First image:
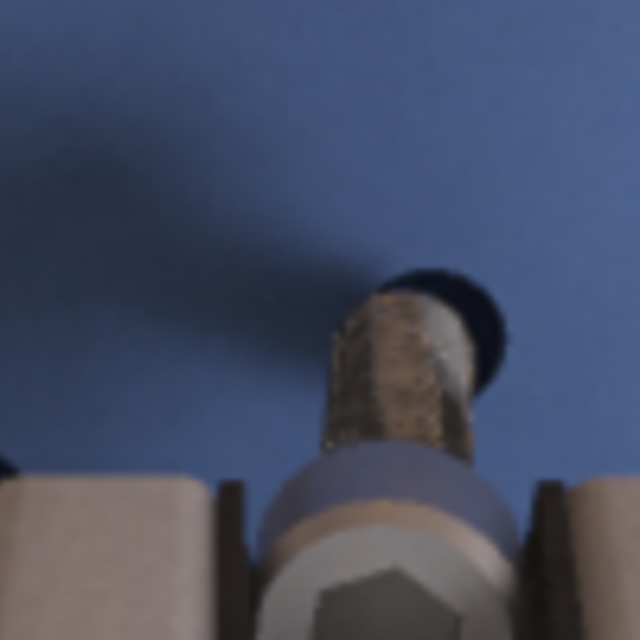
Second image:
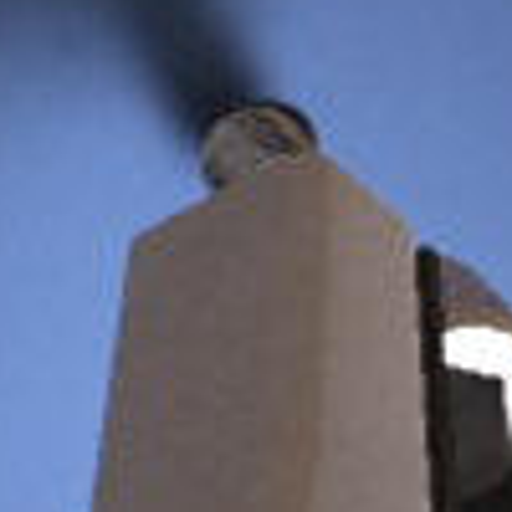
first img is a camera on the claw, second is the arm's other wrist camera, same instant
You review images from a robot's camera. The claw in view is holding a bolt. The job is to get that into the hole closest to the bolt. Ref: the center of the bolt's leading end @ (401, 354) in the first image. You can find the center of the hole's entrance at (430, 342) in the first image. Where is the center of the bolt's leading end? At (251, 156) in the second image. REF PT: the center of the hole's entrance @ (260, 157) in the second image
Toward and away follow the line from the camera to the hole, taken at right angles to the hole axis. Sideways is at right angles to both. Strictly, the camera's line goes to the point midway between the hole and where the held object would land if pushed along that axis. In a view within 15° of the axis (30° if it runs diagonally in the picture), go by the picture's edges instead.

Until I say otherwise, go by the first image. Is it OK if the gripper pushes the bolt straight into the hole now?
No. Tilt the bolt's back end 4.7° right, pivoting on its tip. Shift the bolt 1.7 mm right. Then guide it straight in.
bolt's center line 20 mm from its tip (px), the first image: (392, 496)
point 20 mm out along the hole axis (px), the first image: (458, 475)
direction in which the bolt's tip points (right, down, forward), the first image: [0.11, -0.33, 0.94]
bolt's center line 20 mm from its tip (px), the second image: (353, 287)
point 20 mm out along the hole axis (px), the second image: (380, 295)
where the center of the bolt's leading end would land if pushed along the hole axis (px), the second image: (243, 146)
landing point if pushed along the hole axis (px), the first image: (400, 344)
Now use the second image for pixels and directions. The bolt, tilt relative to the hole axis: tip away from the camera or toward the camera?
away
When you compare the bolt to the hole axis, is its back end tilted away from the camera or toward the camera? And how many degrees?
4.4° toward
